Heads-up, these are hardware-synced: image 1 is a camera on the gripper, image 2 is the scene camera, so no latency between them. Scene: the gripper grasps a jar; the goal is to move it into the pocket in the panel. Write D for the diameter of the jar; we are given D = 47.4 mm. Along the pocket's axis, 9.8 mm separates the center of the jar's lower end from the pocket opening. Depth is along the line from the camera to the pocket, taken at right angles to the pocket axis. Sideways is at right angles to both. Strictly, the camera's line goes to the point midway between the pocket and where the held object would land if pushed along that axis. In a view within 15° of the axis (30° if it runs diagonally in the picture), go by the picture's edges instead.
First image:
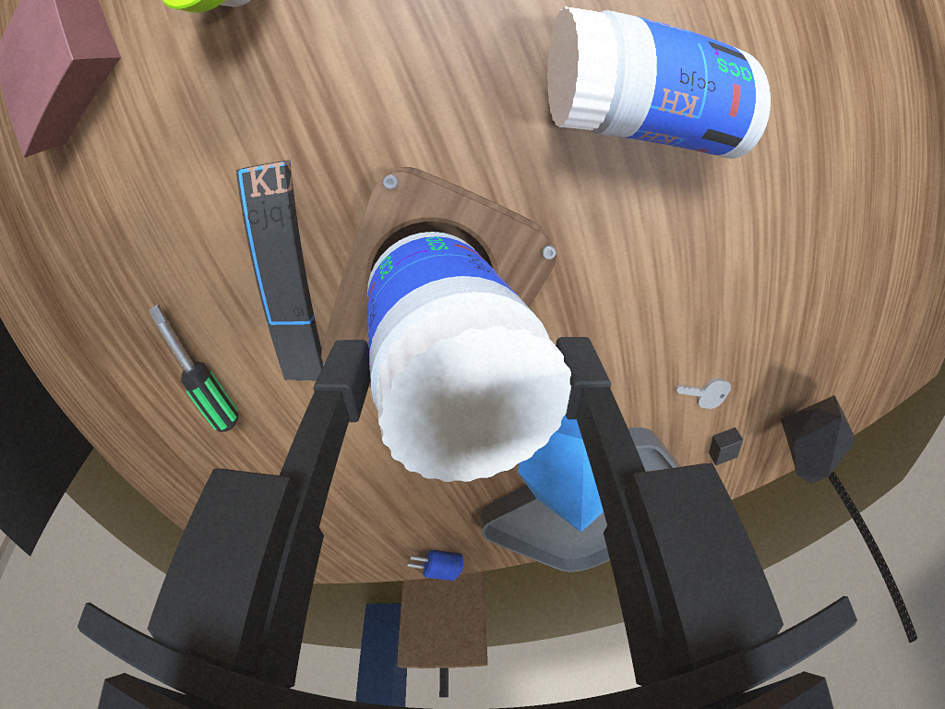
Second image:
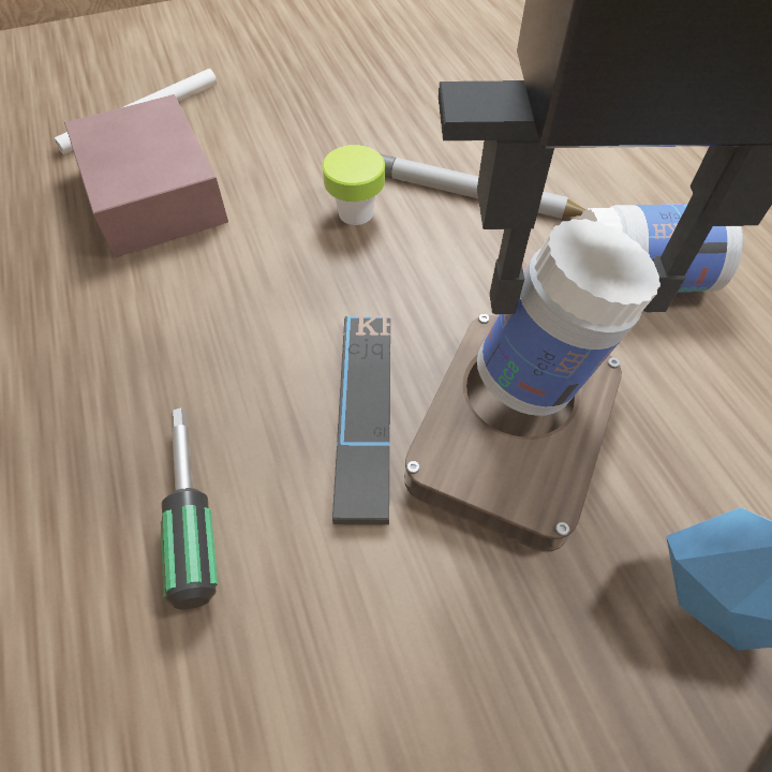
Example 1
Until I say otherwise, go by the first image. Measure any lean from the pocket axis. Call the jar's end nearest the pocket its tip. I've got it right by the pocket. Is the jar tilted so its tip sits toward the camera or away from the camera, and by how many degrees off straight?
Tip away from the camera, 5°
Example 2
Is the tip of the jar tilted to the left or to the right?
The tip is tilted to the left.
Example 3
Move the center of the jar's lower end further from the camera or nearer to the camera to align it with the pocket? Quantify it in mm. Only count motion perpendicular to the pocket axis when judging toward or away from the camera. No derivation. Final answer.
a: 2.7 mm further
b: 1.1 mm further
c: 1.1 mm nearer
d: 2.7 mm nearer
b
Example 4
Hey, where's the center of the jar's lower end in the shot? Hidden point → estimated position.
(428, 290)
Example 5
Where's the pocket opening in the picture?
(431, 282)
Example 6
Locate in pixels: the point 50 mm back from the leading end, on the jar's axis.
(456, 358)
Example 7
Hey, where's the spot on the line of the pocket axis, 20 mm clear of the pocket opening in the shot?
(427, 305)
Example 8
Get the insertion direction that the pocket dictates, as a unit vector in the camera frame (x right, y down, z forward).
[-0.02, -0.57, 0.82]
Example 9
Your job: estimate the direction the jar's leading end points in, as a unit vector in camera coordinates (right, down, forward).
[-0.25, -0.52, 0.82]
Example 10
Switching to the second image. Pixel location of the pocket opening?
(520, 388)
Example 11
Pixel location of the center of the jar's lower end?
(523, 374)
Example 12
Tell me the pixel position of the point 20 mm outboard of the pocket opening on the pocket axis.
(528, 364)
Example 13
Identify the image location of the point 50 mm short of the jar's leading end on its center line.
(574, 303)
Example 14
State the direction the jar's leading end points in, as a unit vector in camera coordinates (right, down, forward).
[-0.23, 0.58, 0.78]
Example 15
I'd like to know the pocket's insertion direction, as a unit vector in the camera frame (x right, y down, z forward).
[0.01, 0.56, 0.83]
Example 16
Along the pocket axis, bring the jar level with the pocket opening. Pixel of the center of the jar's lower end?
(519, 386)
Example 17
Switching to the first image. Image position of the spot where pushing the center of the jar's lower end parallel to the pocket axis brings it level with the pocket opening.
(430, 280)
